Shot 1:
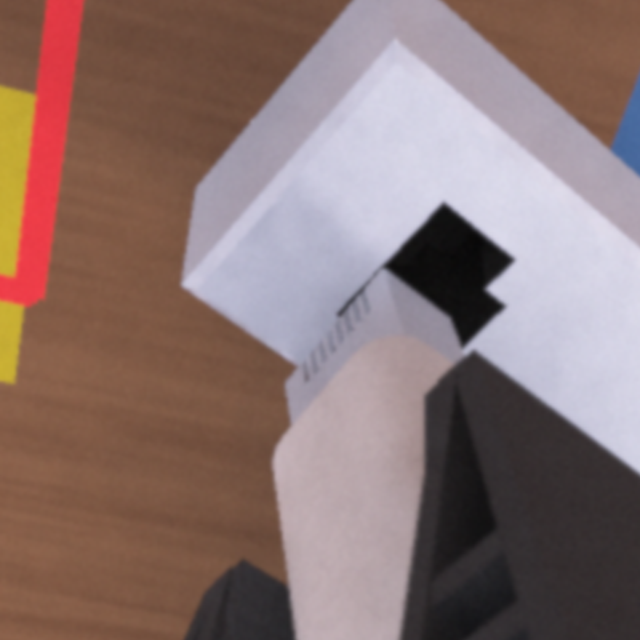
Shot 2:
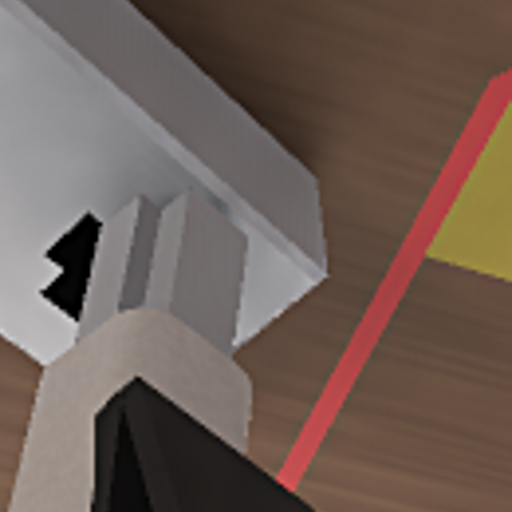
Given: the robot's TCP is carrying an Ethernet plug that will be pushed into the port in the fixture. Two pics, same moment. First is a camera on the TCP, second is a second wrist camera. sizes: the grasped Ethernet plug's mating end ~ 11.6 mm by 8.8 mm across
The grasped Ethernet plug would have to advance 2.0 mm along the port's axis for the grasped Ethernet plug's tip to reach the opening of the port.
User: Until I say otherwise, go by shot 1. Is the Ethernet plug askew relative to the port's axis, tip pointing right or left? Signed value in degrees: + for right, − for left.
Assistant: -6.5

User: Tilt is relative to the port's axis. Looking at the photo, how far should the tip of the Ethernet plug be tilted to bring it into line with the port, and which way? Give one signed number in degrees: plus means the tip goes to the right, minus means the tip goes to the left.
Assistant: 6.5°

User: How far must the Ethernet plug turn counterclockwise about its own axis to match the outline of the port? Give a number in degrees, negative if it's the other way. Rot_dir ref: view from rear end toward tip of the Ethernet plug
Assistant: 0.0

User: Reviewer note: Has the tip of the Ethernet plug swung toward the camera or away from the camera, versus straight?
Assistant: The tip has swung 7.6° away from the camera.

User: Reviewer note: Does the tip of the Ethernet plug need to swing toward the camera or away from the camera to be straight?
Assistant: The tip needs to swing 7.6° toward the camera.

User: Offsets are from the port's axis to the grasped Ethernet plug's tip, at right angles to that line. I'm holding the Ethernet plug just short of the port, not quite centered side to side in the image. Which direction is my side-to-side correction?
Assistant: Rightward.

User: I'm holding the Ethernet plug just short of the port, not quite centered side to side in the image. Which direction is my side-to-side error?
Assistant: Leftward.

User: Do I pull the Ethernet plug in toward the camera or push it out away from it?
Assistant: Pull it in toward the camera, 4 mm.
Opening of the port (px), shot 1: (425, 287)
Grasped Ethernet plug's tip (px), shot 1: (366, 349)
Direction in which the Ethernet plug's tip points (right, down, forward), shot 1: [-0.15, -0.56, 0.81]
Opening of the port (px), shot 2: (116, 274)
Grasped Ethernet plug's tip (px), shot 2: (170, 248)
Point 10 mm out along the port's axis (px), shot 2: (112, 347)
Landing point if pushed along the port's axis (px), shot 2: (171, 234)
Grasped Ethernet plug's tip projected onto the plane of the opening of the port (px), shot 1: (366, 334)
